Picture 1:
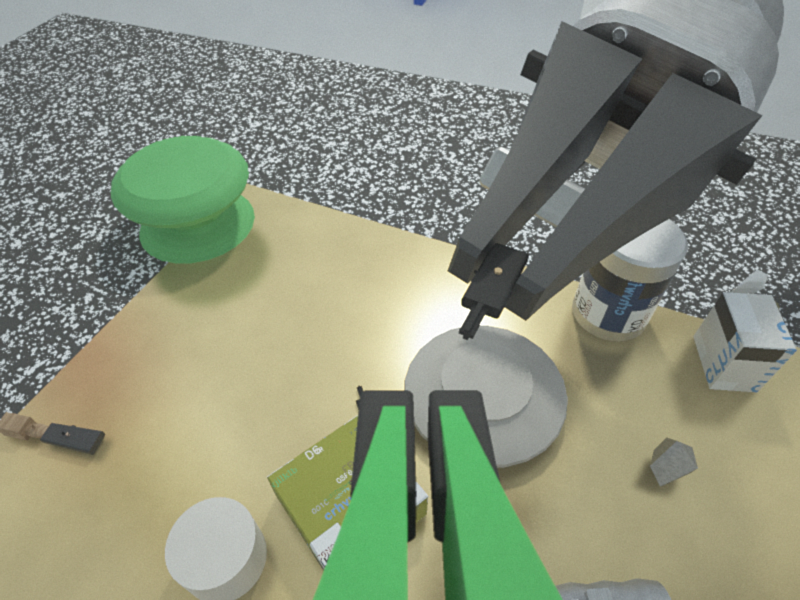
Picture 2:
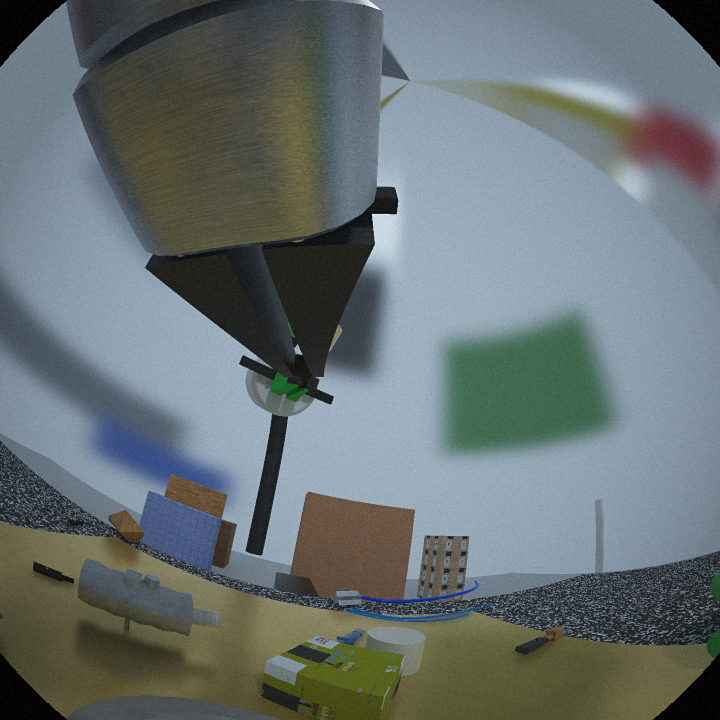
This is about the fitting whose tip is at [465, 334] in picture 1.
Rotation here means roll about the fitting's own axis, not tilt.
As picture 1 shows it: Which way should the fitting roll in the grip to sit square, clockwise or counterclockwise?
clockwise

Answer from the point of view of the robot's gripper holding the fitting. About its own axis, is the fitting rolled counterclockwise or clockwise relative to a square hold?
clockwise

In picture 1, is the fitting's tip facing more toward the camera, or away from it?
toward

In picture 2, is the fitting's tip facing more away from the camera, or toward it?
away
